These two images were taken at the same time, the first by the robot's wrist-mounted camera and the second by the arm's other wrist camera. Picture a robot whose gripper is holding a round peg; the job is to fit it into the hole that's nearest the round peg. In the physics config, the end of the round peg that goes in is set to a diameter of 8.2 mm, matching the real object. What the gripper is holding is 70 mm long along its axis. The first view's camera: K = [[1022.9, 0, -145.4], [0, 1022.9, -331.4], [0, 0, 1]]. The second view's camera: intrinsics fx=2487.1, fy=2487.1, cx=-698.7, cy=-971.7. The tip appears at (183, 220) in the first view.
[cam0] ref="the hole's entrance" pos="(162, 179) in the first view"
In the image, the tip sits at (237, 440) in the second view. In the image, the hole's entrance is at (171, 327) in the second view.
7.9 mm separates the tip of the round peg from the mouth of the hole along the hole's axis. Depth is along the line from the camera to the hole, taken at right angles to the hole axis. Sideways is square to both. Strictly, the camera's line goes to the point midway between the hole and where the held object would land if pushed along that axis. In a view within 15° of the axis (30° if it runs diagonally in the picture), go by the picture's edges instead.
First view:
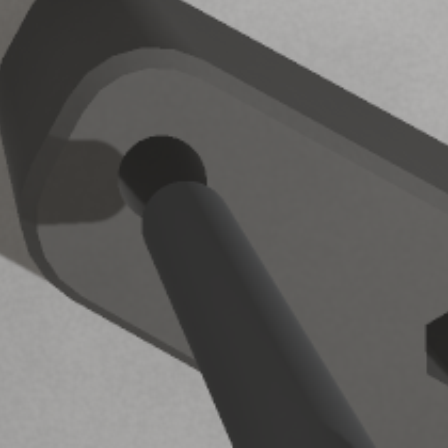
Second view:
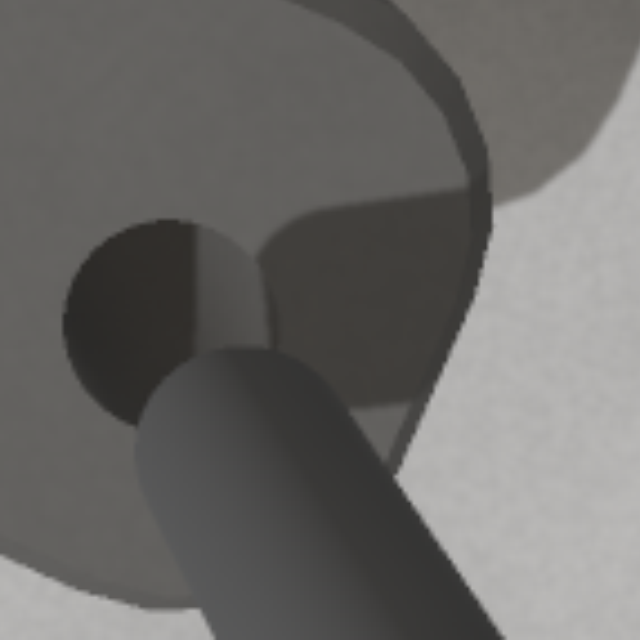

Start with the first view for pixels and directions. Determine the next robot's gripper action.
It's lined up and straight, so guide it straight in.
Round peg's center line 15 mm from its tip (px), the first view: (238, 324)
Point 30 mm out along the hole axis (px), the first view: (272, 391)
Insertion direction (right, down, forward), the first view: [0.04, 0.01, 1.00]
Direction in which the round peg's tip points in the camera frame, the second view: [0.04, 0.01, 1.00]
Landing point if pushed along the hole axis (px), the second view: (172, 331)
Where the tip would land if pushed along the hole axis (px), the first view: (161, 177)
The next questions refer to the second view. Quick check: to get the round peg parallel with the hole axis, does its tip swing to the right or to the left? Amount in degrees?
0.0 deg
